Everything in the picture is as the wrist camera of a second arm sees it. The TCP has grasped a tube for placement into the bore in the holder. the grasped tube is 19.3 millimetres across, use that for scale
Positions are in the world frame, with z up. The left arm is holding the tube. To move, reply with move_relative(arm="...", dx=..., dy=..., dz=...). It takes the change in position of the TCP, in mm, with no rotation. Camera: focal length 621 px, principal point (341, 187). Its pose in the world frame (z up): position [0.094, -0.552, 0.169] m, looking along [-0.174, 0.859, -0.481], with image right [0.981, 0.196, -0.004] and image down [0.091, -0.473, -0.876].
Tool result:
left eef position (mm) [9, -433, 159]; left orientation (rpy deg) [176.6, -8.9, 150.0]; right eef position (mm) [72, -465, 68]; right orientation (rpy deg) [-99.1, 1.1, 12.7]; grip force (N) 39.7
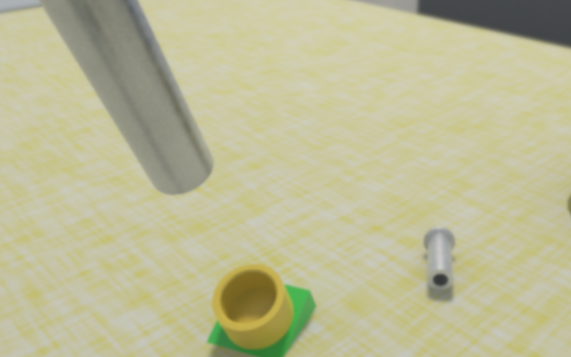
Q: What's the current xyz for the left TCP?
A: [9, -433, 159]
